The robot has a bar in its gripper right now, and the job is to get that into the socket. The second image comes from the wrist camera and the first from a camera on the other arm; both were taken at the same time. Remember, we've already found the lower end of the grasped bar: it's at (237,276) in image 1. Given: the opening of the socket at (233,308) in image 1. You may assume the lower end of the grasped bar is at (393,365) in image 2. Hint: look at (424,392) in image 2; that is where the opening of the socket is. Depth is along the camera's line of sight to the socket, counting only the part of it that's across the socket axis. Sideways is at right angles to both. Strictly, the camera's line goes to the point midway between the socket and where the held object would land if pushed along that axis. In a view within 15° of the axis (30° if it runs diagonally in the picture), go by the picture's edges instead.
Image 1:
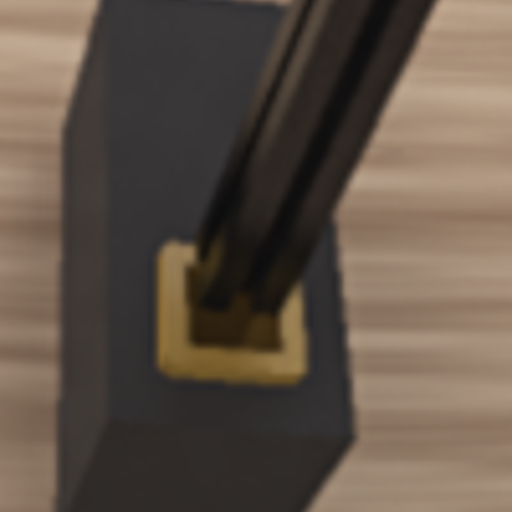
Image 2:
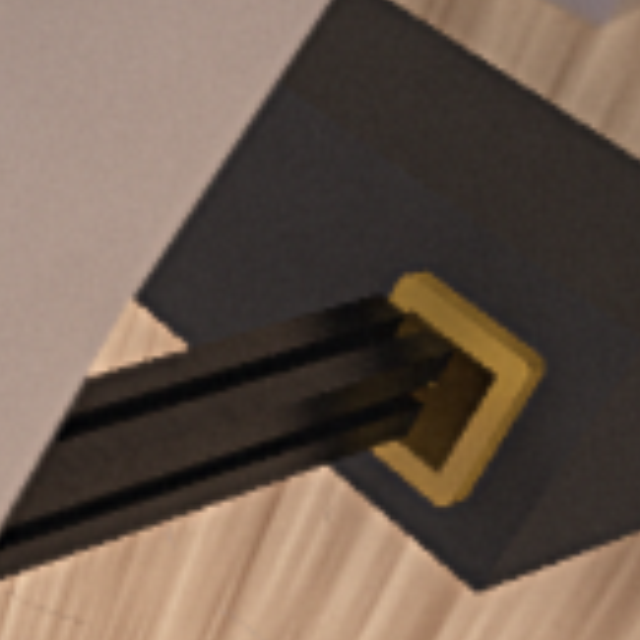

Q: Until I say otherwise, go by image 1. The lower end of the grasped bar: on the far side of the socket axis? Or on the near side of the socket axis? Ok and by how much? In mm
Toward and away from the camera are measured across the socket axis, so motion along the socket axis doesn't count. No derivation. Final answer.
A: far side, 4.0 mm
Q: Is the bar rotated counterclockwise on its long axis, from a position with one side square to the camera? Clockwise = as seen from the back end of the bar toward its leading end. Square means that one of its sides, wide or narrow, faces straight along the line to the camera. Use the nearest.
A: yes
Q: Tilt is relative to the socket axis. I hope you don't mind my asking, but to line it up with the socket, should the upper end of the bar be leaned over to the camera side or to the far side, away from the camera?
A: Far side
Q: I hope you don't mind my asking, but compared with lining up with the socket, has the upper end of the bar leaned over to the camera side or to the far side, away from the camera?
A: Camera side
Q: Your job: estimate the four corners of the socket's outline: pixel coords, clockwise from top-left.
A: (184,262), (278,271), (283,354), (186,346)
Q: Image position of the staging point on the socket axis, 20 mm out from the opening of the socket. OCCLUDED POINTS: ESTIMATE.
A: (280,207)
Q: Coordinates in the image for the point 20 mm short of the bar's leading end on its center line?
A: (282,179)
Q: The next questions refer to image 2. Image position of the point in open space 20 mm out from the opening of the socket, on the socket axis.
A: (286,432)
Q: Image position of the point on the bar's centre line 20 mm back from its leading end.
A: (258,408)
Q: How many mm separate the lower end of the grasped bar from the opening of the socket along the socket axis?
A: 0.5 mm
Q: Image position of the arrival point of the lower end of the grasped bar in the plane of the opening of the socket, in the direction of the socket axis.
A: (397,364)
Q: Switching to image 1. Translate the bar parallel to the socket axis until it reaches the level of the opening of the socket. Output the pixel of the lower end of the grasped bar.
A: (236,279)
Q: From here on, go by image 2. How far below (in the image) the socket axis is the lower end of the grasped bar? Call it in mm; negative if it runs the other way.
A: -3.4
